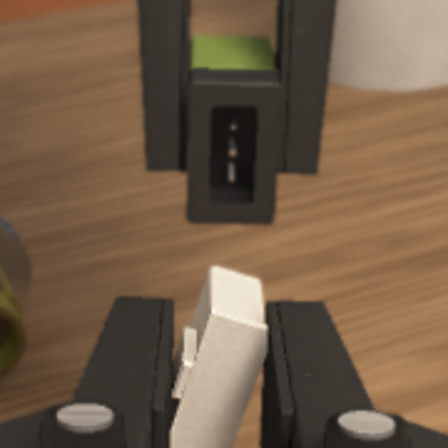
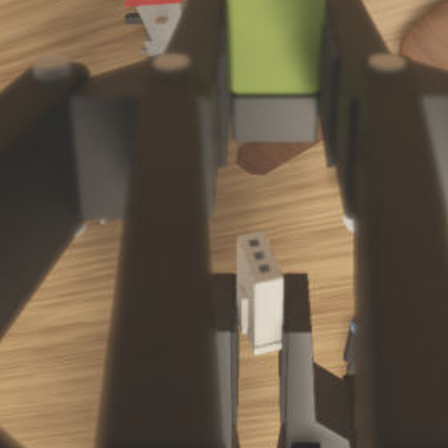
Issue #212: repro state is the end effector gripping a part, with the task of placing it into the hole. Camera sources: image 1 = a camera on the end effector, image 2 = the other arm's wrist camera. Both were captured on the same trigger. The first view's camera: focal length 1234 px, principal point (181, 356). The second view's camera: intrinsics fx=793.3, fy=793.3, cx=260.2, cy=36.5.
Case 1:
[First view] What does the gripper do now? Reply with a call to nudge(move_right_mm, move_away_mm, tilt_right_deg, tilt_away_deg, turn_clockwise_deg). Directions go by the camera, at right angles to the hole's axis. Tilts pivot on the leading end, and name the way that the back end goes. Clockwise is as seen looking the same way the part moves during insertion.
nudge(3.2, -7.0, 0, 5, -17)

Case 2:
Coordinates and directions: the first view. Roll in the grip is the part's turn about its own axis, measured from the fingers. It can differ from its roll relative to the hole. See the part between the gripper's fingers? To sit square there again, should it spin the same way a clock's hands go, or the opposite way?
It should spin the opposite way to a clock's hands, by 17°.

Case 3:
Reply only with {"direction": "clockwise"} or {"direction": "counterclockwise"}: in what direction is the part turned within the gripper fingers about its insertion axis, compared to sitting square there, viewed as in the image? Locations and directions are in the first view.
{"direction": "clockwise"}
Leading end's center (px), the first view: (216, 327)
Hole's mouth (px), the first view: (232, 155)
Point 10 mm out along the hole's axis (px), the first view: (234, 175)
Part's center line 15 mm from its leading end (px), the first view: (217, 371)
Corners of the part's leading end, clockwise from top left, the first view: (210, 263), (262, 279), (222, 389), (173, 374)
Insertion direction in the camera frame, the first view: [0.02, -0.44, 0.90]
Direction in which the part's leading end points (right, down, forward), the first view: [0.02, -0.35, 0.93]
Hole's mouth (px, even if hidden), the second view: (273, 99)
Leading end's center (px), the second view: (259, 255)
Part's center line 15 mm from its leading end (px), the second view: (259, 303)
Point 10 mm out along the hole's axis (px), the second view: (273, 141)
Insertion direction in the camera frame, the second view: [0.00, -0.83, -0.56]
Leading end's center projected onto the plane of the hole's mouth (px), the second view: (258, 75)
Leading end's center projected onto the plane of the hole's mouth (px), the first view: (214, 198)
